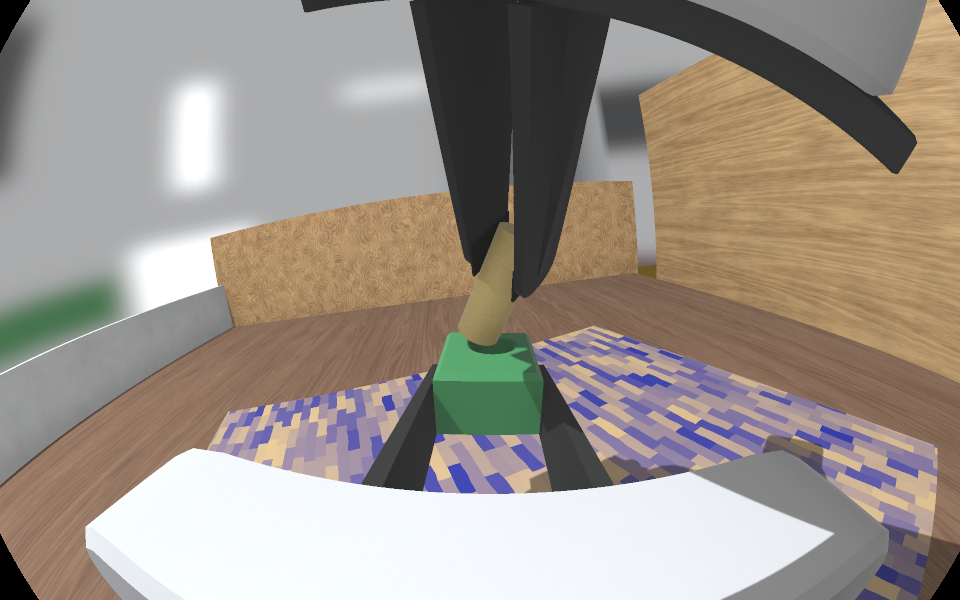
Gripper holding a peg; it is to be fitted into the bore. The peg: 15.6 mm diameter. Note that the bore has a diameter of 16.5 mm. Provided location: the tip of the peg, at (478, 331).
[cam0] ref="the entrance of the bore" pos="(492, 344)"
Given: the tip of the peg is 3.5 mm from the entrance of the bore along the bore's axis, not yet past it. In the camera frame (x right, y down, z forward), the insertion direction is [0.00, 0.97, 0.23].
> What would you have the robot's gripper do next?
Swing the peg's tail end 21° left and 14° farther from the camera, pivoting on its tip. Shift the peg 5 mm right and 4 mm closer to the camera. Then guide it straight in.
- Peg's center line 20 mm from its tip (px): (498, 285)
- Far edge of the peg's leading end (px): (480, 321)
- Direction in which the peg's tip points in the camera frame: [-0.35, 0.83, 0.43]
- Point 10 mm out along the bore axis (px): (492, 317)
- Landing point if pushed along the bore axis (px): (478, 340)
